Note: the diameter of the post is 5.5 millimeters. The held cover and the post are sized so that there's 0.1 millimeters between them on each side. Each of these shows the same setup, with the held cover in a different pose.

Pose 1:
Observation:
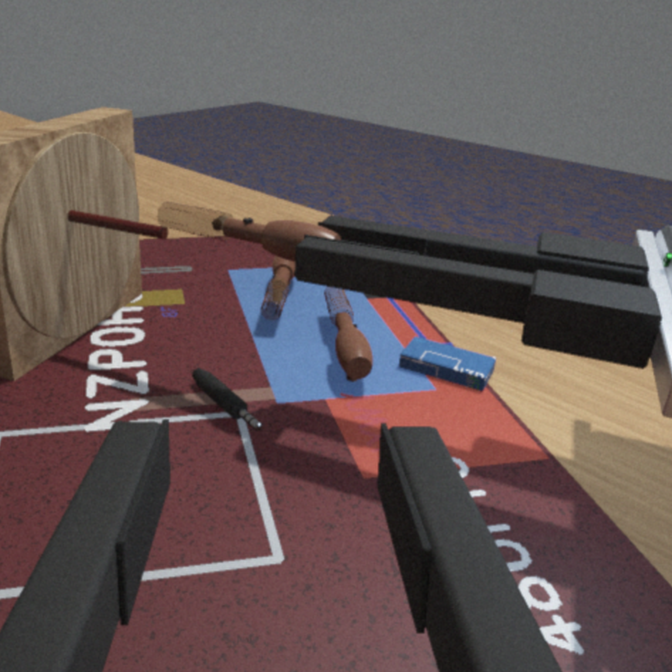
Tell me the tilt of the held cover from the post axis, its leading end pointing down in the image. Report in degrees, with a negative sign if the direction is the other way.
-1.6

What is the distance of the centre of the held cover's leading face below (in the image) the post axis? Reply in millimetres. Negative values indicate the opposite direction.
-8.0

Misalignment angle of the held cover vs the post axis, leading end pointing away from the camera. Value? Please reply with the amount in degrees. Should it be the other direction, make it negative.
+3.3

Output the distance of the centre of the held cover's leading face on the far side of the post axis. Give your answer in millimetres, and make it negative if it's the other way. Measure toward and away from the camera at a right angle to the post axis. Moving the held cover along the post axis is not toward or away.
-4.1

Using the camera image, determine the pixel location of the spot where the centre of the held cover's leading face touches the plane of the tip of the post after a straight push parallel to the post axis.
[163, 213]

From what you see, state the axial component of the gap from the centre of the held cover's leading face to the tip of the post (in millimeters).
0.5 mm

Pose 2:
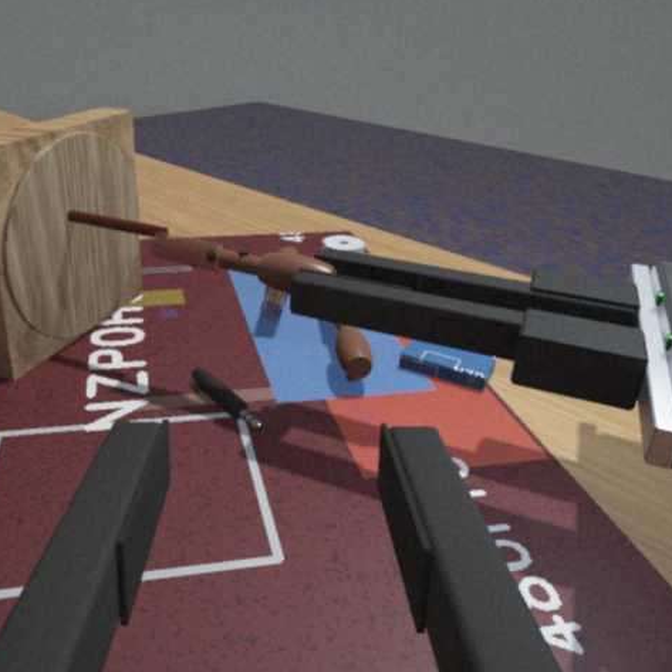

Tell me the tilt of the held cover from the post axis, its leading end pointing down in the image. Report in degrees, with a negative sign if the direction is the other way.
-1.0

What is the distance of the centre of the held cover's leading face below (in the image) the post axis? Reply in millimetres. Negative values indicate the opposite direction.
+5.4

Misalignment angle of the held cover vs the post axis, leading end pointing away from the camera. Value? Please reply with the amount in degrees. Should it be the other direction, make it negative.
-0.4

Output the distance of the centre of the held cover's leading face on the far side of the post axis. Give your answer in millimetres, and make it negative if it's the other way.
-5.4

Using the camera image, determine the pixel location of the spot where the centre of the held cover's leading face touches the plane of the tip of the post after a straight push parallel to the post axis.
[156, 244]

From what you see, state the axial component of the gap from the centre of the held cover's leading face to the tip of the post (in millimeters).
0.2 mm

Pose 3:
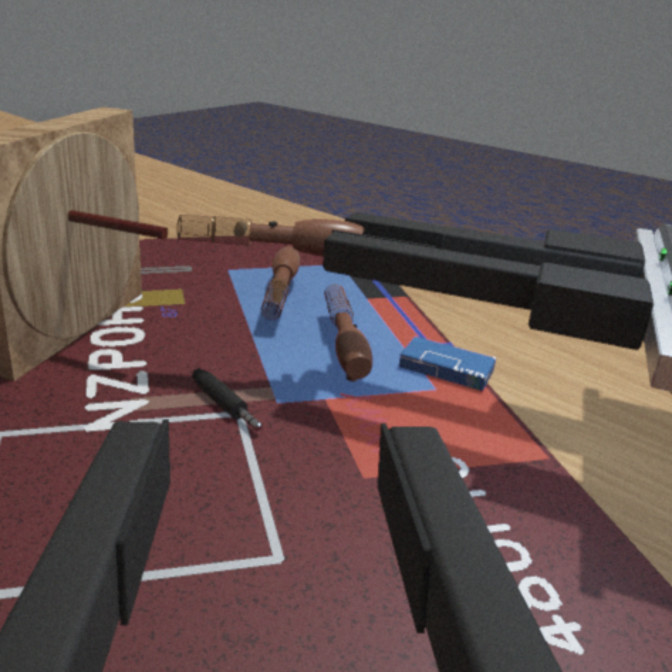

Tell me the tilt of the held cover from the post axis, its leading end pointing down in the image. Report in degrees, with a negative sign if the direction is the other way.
+6.0

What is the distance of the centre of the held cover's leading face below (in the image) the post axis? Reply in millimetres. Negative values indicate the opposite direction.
-3.8

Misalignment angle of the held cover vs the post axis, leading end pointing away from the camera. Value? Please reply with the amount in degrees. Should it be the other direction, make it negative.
-16.5

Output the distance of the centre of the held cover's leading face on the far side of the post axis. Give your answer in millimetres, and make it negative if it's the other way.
+1.6

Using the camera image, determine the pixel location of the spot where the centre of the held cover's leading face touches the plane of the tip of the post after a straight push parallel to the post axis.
[168, 224]

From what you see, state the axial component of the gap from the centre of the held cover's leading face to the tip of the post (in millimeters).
5.3 mm

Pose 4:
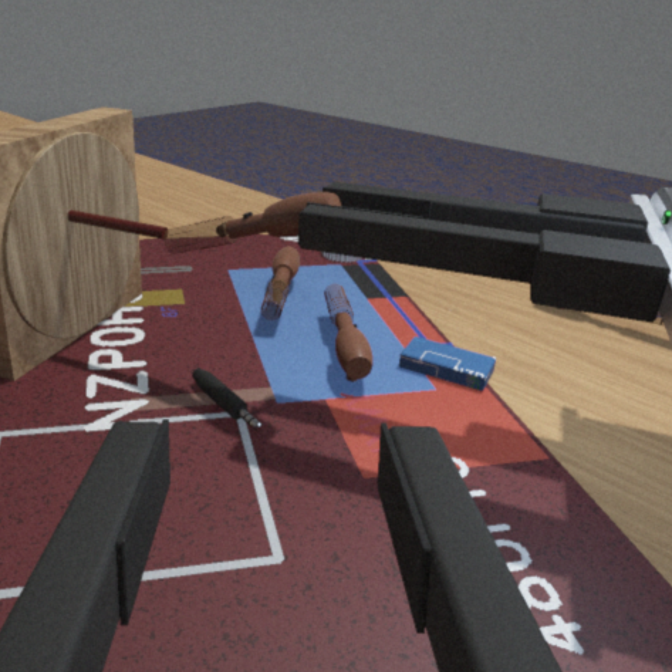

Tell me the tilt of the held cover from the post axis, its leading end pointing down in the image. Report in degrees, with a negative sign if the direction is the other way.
+17.6

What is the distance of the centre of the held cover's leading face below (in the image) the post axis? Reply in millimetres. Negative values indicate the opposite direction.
+2.9

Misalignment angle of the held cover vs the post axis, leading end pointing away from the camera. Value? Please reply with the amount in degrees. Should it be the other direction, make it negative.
+10.0

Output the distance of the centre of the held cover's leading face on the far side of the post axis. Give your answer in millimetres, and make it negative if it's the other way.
+1.2

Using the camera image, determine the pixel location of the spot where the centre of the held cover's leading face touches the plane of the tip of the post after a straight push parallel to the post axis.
[165, 240]

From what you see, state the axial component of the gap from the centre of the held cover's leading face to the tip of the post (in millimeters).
3.2 mm

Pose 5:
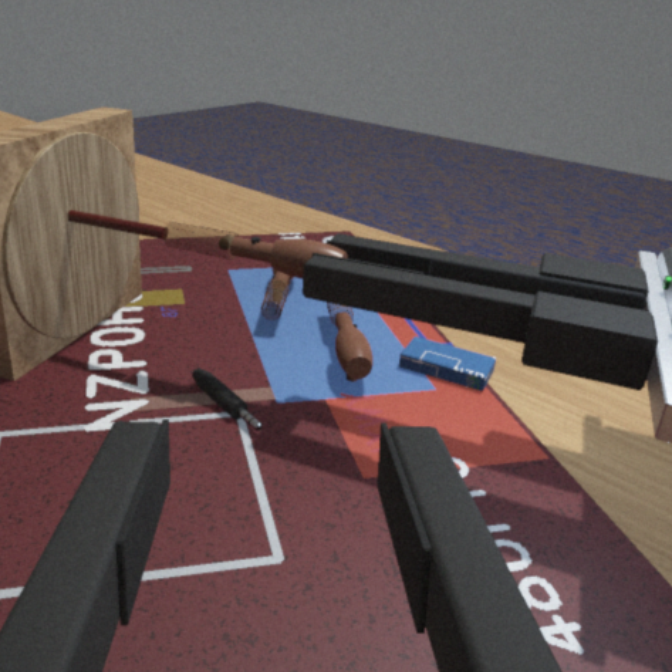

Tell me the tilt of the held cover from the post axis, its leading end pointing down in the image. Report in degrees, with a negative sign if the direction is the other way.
0.0

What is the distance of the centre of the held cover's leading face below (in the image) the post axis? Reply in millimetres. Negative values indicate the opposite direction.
0.0

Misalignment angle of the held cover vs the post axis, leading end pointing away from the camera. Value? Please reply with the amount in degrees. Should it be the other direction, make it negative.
0.0

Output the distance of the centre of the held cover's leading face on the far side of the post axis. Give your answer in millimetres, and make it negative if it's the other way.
0.0

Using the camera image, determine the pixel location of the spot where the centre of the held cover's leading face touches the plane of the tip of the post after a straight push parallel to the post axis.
[165, 233]

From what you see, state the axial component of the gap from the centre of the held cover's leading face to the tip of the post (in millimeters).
2.3 mm
